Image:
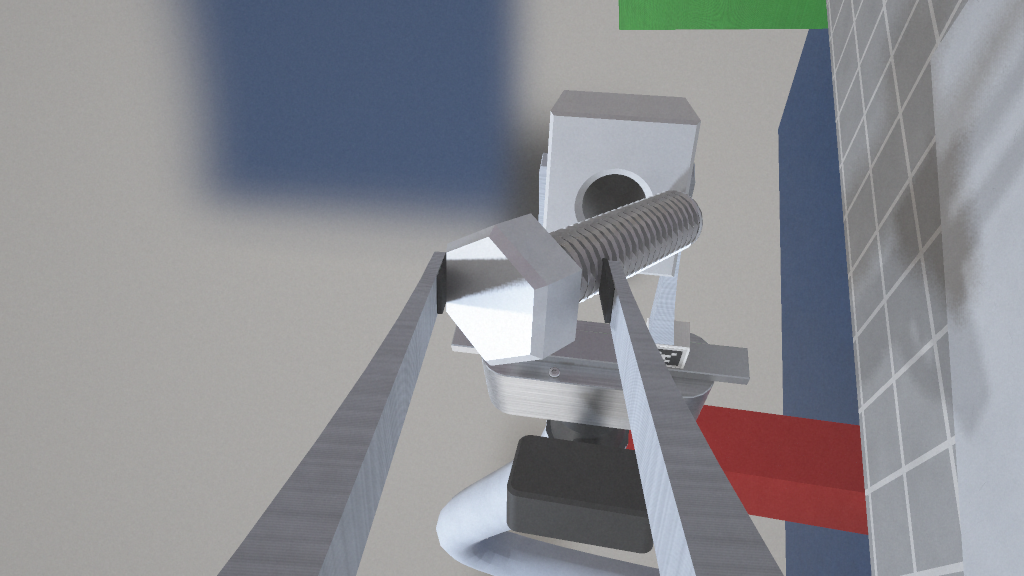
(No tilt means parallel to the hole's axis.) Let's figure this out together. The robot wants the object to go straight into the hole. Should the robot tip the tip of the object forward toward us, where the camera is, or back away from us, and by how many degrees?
Forward toward us, 9 degrees.
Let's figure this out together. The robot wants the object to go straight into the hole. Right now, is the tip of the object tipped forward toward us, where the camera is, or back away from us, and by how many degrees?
Back away from us, 9 degrees.
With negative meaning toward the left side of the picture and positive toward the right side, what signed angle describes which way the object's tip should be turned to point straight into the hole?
-32°
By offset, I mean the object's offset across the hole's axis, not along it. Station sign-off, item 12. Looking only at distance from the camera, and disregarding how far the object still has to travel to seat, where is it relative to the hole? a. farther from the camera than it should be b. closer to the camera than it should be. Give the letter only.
a
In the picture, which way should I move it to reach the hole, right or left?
left
